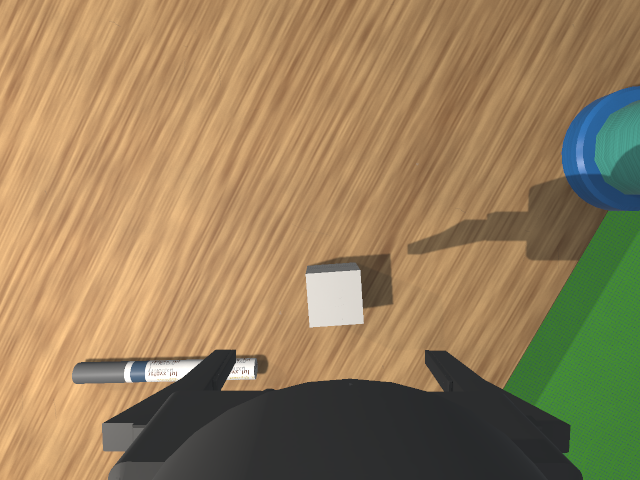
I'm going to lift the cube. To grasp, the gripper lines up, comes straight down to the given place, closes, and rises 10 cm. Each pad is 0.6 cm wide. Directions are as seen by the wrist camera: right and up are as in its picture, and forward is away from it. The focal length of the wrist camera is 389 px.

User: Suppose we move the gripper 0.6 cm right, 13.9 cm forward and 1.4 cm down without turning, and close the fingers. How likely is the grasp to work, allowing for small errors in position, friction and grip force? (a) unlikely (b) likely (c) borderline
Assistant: a
